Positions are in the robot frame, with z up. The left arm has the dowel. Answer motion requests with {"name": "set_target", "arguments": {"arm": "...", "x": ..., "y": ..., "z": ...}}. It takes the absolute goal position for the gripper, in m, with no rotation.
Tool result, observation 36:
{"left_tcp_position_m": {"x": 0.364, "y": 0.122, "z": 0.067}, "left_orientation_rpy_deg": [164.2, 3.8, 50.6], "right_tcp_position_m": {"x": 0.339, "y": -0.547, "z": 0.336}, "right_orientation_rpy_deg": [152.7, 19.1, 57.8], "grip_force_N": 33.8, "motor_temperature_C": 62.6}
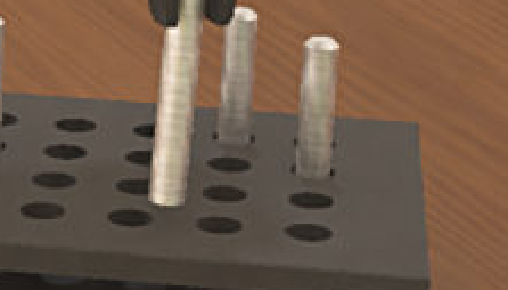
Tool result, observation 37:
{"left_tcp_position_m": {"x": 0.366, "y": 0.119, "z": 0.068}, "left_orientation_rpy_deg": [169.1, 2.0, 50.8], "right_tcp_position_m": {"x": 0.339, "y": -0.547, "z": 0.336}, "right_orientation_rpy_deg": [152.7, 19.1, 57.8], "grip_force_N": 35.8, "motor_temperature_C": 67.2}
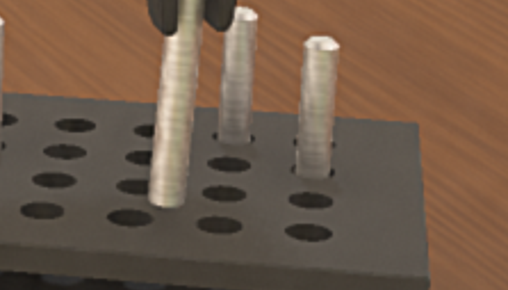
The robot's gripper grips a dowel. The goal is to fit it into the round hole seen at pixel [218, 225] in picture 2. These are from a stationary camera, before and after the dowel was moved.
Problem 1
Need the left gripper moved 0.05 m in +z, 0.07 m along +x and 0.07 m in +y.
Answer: {"name": "set_target", "arguments": {"arm": "left", "x": 0.436, "y": 0.189, "z": 0.118}}
